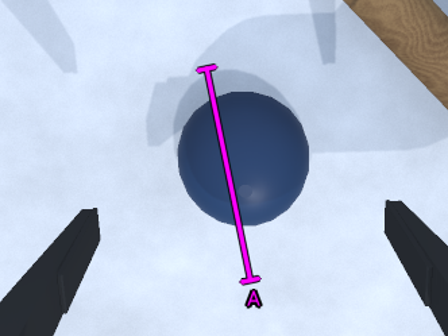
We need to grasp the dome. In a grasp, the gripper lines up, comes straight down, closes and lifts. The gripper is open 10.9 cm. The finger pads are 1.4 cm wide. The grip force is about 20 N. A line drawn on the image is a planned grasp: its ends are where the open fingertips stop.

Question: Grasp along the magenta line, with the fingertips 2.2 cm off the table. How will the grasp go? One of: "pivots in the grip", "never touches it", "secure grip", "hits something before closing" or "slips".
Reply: slips
